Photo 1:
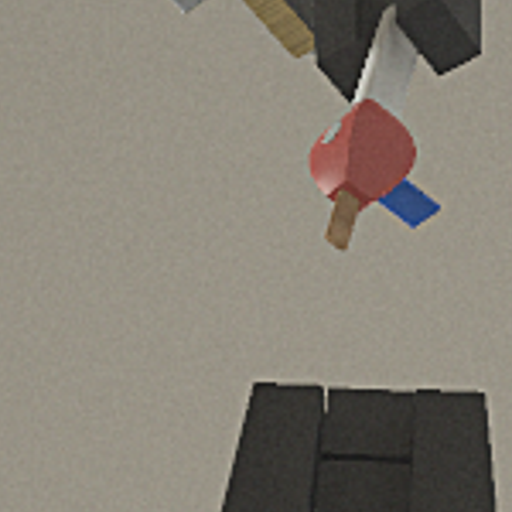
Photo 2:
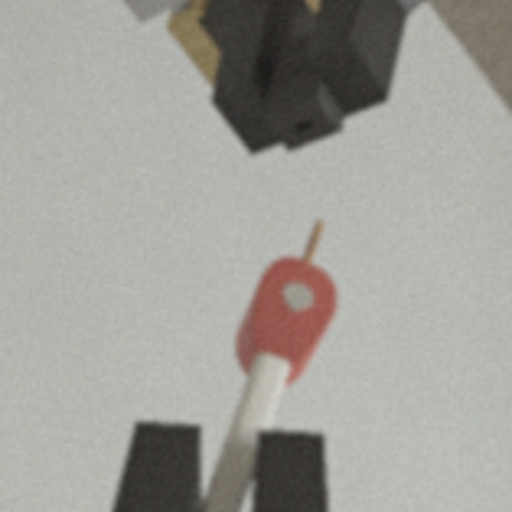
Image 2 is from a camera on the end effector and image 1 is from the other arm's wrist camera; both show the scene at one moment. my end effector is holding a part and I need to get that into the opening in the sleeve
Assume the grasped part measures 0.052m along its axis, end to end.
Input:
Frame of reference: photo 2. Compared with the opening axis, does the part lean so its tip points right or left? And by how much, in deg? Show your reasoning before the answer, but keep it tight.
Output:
Tip at (318, 228)
30 mm back along its center line: (262, 388)
If it were straight, that would be at (292, 386)
The difference has a component of 29.2 px left
At about 8.0 px/mm, that's 29.2 / 8.0 = 3.6 mm
Its back end leans asin(3.6 / 30) = 7° that way, so its tip points right
Answer: Right, 7 degrees
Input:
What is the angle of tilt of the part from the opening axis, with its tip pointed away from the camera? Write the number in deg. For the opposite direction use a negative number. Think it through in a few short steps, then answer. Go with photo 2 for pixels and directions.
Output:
If it were straight, the part would be seen about 42° from end-on
It's seen about 45° from end-on
Its back end leans 45 - 42 = 3° away from the camera, so its tip points toward the camera
Answer: -3
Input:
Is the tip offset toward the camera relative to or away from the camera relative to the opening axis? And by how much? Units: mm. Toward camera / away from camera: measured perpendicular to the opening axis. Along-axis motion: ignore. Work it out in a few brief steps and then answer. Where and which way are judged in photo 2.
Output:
Photo 2: tip at (318, 228), opening at (302, 126)
Photo 1: tip at (335, 243), opening at (371, 408)
Let g be the gap along the axis, d the offset away from photo 2's camera, and s the offset to the right in photo 2
s ≈ 5.0 mm
In photo 2 it looks 13.7 mm out along the axis: 0.6 g + 0.8 d - 0.02 s = 13.7
In photo 1 it looks 21.6 mm out along the axis: 0.77 g - 0.48 d - 0.43 s = 21.6
Solving: g = 28.3 mm, d = -4.0 mm
Answer: Toward, 4.0 mm
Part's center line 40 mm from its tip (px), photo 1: (390, 65)
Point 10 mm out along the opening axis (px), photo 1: (376, 346)
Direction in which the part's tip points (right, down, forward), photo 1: [-0.17, 0.80, -0.57]
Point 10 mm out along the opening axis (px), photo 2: (295, 164)
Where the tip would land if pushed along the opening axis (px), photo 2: (337, 111)
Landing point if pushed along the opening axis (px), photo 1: (317, 405)
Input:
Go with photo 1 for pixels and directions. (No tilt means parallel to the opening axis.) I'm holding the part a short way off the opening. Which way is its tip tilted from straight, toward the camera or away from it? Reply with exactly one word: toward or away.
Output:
away
